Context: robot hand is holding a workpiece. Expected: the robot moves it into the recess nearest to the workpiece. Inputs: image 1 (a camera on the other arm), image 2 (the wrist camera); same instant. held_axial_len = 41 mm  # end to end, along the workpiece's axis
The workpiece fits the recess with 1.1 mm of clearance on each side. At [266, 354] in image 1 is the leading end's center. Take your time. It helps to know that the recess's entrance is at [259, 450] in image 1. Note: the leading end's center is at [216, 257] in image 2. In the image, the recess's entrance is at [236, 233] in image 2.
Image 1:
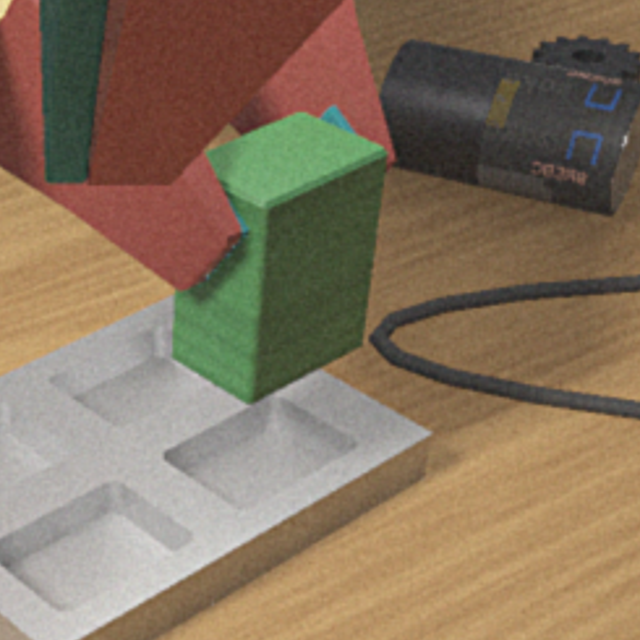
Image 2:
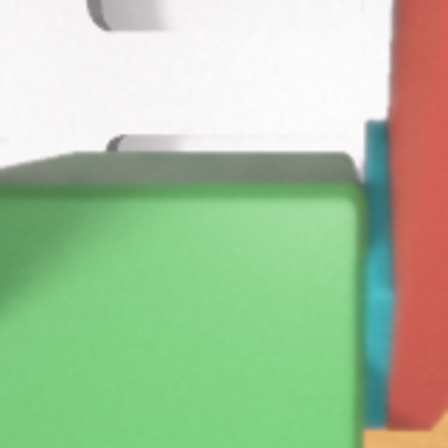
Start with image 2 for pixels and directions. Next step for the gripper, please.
It's lined up and straight, so push it straight in.
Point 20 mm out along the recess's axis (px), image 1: [267, 366]
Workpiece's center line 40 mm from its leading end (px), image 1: [283, 162]
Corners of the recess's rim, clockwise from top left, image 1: [156, 455], [275, 392], [362, 444], [242, 513]
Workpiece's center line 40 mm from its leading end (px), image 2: [150, 347]
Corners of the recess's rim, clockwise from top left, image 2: [101, 134], [361, 134], [358, 323], [124, 323]
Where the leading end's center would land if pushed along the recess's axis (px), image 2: [236, 230]
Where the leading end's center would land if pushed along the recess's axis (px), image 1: [258, 449]

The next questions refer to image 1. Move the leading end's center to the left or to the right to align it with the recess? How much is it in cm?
0.0 cm
